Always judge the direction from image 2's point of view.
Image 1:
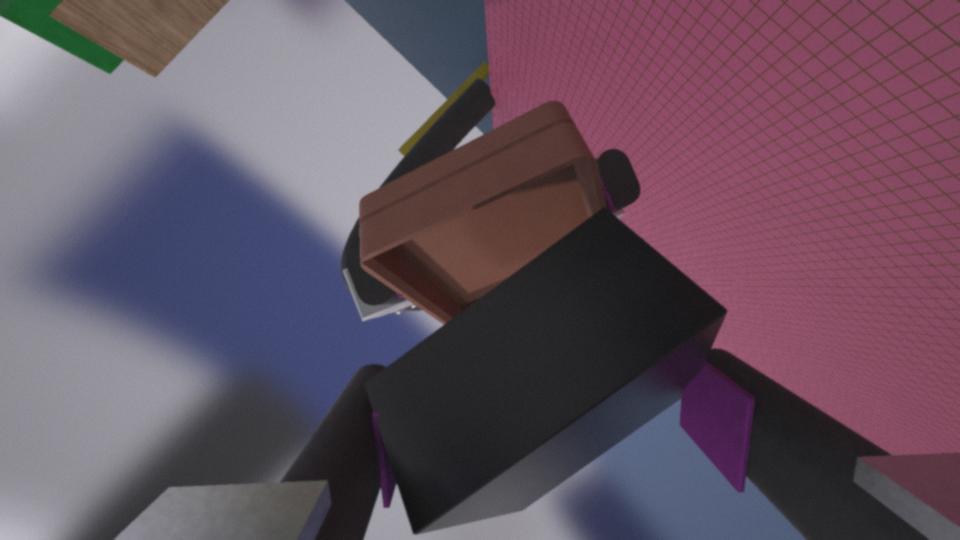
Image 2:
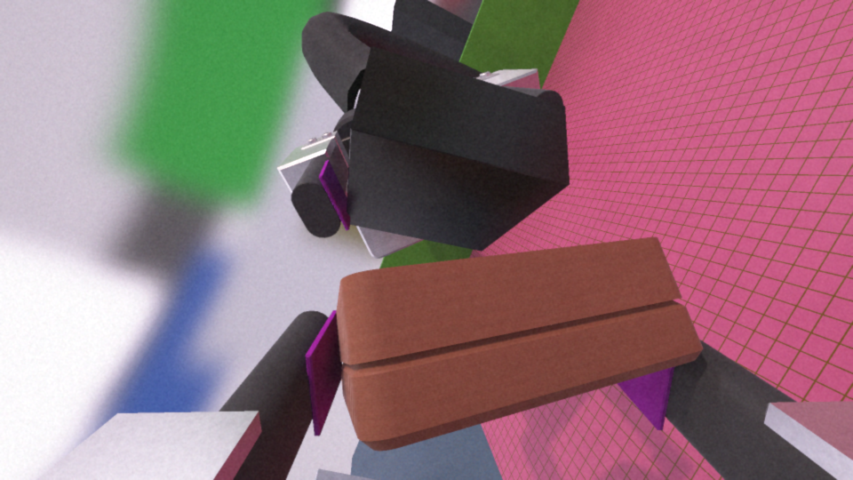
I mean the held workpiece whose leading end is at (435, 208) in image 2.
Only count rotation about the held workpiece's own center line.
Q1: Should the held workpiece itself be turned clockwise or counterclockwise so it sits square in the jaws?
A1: counterclockwise
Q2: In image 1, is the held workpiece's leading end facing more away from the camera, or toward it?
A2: away
